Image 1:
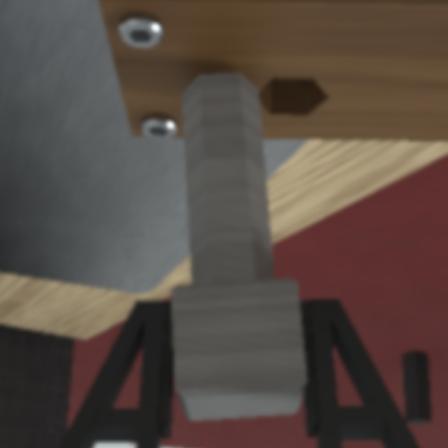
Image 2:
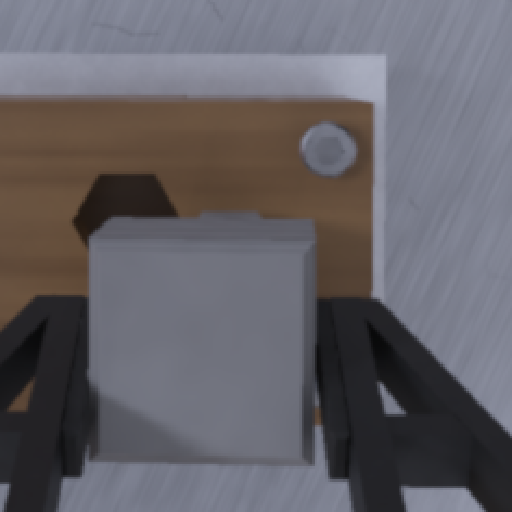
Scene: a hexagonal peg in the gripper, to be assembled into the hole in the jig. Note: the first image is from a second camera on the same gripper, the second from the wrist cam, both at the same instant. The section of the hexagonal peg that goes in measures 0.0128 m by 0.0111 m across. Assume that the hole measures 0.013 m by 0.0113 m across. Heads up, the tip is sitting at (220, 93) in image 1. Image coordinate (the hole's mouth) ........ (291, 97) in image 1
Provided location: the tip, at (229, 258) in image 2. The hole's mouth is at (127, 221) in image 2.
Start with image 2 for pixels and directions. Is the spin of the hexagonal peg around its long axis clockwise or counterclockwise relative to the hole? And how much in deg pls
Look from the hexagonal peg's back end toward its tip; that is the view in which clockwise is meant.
0°
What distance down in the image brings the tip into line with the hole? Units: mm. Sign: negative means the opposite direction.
-4
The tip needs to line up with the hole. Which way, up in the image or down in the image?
Up
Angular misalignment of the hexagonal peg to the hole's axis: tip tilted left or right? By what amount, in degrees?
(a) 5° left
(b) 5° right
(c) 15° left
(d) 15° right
b
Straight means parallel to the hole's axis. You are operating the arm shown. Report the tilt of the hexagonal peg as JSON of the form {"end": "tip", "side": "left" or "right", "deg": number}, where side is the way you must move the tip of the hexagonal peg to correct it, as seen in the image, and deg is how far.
{"end": "tip", "side": "left", "deg": 5}
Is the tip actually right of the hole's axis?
Yes
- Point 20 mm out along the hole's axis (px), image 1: (291, 204)
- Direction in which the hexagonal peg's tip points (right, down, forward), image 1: [-0.07, -0.95, 0.31]
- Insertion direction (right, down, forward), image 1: [0.01, -0.95, 0.30]
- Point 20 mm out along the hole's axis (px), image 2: (120, 243)
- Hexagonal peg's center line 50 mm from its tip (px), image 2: (202, 348)
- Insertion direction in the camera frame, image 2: [-0.02, -0.04, 1.00]
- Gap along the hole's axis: 2 mm
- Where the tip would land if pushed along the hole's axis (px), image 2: (229, 256)
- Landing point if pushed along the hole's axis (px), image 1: (220, 82)
